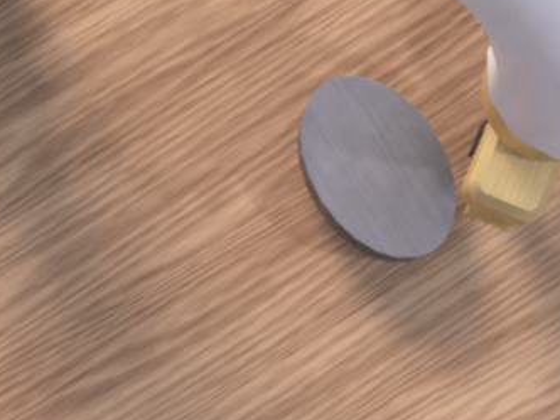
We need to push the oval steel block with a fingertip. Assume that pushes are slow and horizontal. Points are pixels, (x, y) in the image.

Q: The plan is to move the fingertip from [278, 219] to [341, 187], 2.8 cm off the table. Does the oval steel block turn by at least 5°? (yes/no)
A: no
